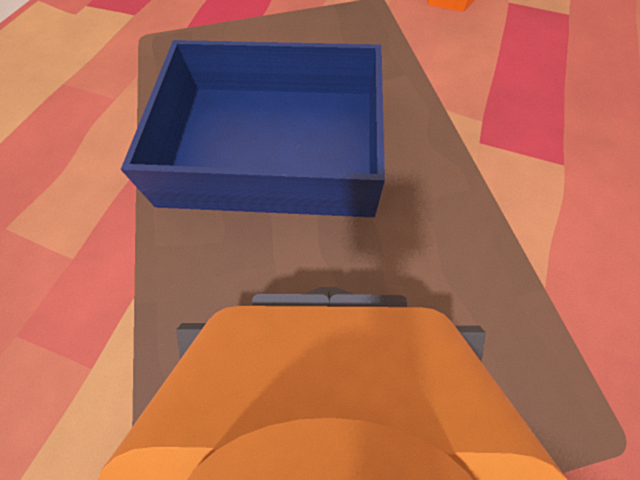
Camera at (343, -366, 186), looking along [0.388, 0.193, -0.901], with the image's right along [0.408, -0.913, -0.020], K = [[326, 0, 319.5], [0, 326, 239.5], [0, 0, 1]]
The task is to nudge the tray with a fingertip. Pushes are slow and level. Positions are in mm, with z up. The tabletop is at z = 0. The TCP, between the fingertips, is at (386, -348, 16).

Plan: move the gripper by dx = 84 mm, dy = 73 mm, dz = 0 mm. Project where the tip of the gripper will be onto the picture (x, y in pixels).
(278, 146)

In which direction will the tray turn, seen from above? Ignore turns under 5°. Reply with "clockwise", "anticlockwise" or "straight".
straight
